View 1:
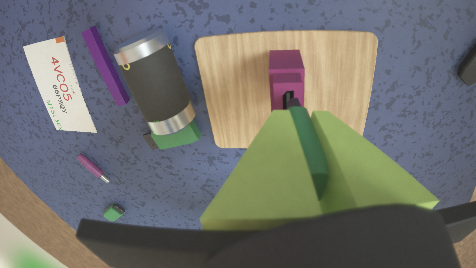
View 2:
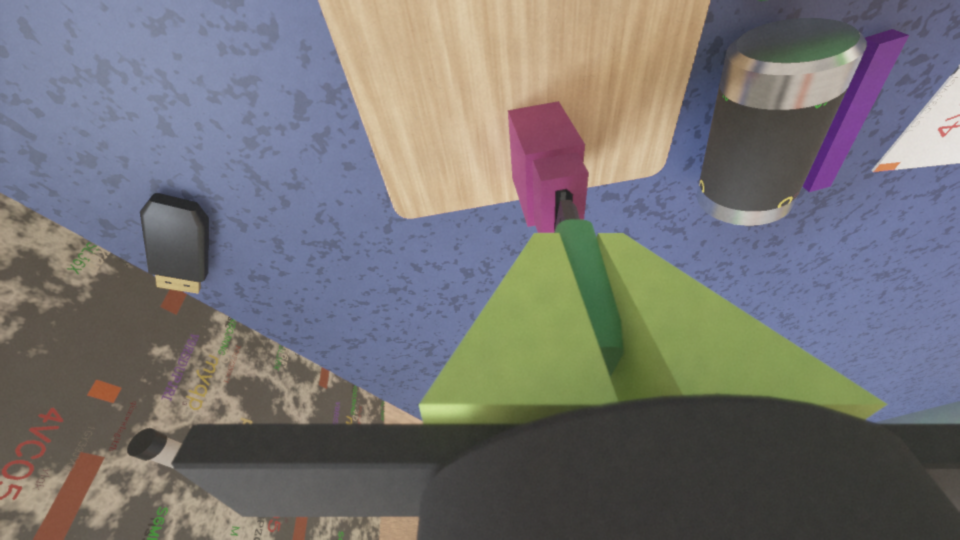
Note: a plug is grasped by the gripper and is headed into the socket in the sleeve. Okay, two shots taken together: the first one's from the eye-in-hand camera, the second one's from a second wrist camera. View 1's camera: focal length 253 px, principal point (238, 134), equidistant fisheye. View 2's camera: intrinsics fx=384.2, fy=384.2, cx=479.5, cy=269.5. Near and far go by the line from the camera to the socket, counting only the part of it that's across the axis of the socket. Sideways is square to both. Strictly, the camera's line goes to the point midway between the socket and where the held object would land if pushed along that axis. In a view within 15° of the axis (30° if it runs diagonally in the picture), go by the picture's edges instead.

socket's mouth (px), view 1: (288, 105)
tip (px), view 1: (290, 111)
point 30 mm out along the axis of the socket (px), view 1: (290, 150)
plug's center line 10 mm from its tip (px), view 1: (295, 125)
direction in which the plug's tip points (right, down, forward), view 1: [0.00, -0.61, 0.79]
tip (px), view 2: (564, 220)
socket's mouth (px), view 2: (563, 210)
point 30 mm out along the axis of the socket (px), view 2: (600, 294)
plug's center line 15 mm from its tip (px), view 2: (573, 261)
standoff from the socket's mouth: 5 mm
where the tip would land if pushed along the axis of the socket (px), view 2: (559, 209)
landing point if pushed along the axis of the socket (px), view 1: (290, 105)
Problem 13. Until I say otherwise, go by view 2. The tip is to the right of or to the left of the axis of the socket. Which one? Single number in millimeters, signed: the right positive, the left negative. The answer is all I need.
-1
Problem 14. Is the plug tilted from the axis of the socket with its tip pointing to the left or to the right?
right
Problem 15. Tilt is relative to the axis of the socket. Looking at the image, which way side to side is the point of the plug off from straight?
Right
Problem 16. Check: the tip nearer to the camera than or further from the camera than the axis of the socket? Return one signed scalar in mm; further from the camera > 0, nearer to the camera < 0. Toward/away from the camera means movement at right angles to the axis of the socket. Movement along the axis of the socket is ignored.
-1
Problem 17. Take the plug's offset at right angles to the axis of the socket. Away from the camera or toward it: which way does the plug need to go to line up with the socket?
away
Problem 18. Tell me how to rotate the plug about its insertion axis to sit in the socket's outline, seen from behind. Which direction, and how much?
Counterclockwise, 7 degrees
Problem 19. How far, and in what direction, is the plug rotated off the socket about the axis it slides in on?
7 degrees clockwise
